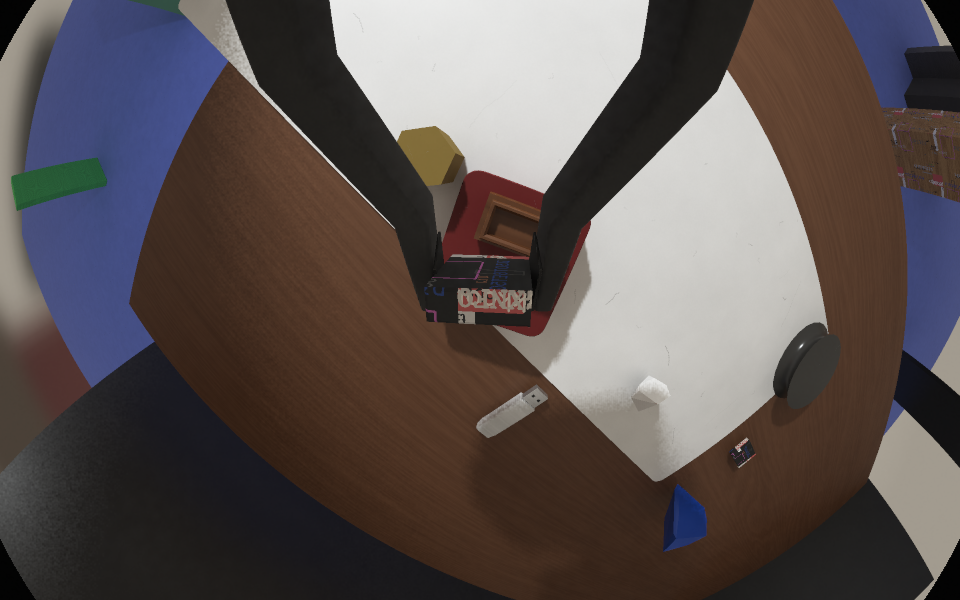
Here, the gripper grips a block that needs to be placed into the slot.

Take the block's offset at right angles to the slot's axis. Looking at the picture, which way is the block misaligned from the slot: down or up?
Down
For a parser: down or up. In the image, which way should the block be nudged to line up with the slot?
up
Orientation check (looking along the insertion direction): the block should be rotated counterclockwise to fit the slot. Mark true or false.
False
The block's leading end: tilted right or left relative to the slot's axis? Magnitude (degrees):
Right, 3°
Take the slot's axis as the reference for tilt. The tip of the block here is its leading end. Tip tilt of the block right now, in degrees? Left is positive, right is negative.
-3°
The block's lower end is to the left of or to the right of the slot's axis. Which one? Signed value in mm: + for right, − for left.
-11.4
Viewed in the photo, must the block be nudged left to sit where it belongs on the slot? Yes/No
No
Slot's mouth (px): [521, 232]
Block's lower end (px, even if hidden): [490, 268]
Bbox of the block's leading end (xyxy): [455, 256, 526, 279]
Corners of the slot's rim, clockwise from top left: [496, 208], [556, 230], [545, 256], [486, 234]
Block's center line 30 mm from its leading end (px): [478, 304]
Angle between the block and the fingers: 58°
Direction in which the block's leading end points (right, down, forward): [0.11, -0.35, 0.93]
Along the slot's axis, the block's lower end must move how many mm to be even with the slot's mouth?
Unclear when looking along the axis: about 33 to 48 mm. A side view would help.
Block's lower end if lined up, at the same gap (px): [529, 255]
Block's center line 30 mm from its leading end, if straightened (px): [486, 308]
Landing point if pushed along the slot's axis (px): [492, 241]
